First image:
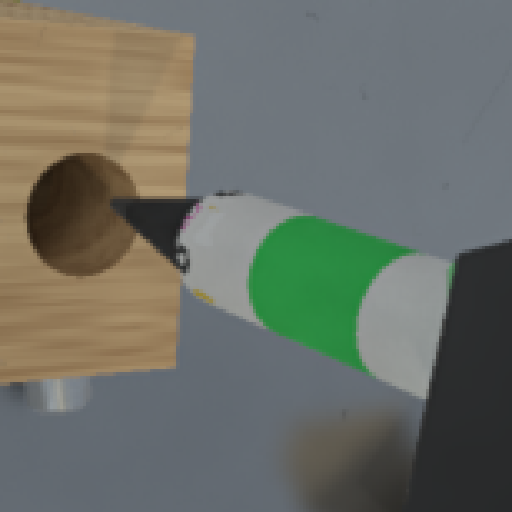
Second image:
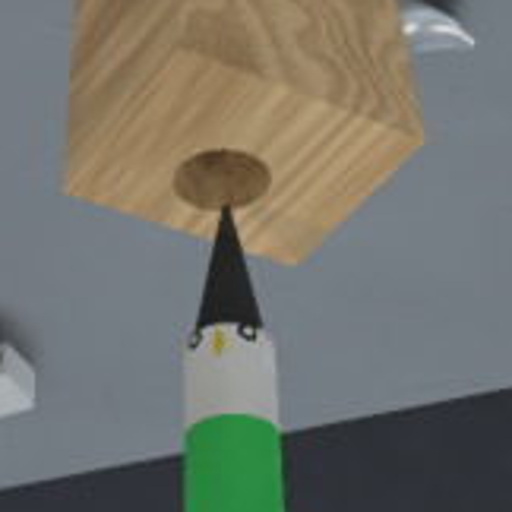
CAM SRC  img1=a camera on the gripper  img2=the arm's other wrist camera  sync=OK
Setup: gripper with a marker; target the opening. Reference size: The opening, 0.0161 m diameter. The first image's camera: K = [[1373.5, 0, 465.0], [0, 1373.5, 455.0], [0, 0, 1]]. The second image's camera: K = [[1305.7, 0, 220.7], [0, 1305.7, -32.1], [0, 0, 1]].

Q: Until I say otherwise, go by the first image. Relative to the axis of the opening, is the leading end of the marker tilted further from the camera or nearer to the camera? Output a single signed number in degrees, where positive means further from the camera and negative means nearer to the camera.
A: -1.3
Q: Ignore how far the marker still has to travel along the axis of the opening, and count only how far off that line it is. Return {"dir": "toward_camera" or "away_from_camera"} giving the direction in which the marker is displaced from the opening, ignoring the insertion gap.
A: {"dir": "away_from_camera"}
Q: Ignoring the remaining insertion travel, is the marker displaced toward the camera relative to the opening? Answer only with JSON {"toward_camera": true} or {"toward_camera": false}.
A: {"toward_camera": false}
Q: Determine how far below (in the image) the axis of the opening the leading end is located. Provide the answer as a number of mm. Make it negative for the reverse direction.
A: -2.8
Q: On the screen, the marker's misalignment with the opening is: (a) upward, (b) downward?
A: (a) upward
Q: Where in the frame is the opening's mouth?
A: (84, 215)
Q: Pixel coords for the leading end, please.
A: (114, 203)
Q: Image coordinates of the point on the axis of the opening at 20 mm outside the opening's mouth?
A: (165, 247)
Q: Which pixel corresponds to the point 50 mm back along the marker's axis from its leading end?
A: (359, 299)
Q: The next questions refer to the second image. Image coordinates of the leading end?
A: (226, 207)
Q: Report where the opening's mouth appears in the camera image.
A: (222, 181)
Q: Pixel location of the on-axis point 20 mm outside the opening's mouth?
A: (227, 285)
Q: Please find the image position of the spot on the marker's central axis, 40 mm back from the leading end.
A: (232, 439)
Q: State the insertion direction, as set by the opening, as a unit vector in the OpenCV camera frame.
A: [-0.04, -0.67, 0.74]
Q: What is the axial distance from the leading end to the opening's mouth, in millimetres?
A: 2.9 mm
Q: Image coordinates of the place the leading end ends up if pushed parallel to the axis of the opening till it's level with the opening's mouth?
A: (225, 193)
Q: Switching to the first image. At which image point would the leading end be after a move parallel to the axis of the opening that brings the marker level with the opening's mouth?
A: (102, 199)
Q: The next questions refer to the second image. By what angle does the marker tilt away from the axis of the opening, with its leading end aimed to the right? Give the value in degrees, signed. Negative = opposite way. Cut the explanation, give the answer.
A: +1.3
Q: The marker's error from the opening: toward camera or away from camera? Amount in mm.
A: Away from camera, 3.2 mm.
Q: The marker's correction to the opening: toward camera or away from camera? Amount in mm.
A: Toward camera, 3.2 mm.
